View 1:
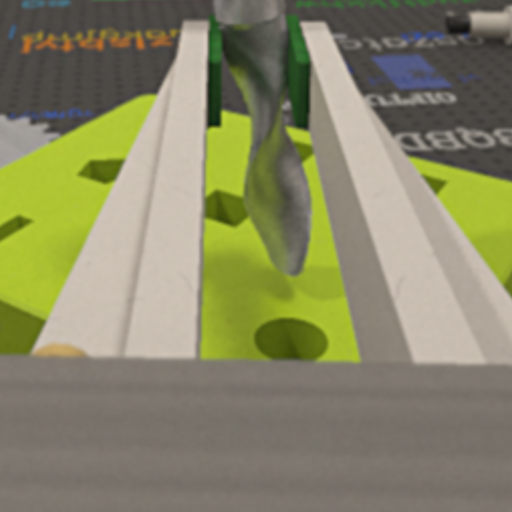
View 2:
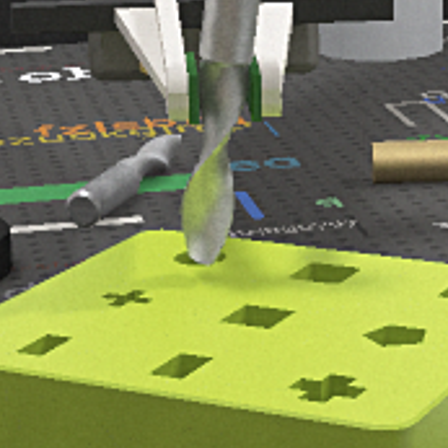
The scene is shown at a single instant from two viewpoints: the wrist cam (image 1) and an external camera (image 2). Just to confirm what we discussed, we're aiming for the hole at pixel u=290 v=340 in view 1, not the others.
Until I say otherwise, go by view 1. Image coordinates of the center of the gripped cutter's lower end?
x=286, y=259
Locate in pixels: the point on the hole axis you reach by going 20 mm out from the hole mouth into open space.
x=293, y=236
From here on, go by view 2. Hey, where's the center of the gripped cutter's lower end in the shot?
x=201, y=256
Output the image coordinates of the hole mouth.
x=200, y=257
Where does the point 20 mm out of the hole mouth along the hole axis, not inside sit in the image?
x=197, y=180
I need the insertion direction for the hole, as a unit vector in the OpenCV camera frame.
[0.02, 0.98, 0.20]
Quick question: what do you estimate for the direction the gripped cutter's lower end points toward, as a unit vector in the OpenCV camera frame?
[-0.13, 0.97, 0.20]
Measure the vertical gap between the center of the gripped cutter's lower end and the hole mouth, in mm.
5.5 mm
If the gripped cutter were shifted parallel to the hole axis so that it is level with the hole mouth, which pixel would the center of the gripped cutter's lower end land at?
x=201, y=278
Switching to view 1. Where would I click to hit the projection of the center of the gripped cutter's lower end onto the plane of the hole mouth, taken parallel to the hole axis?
x=285, y=285
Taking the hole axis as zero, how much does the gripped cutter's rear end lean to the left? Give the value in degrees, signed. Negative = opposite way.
9
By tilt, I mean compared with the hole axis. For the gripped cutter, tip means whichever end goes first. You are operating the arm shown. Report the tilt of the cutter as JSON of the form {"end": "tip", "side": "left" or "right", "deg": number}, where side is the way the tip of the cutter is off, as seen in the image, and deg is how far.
{"end": "tip", "side": "right", "deg": 9}
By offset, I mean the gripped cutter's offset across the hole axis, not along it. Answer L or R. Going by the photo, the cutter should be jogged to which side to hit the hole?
R
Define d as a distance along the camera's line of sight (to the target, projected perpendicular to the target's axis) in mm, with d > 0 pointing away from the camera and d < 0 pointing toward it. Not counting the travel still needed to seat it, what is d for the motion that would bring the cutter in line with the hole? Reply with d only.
-17.0
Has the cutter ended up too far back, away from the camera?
Yes
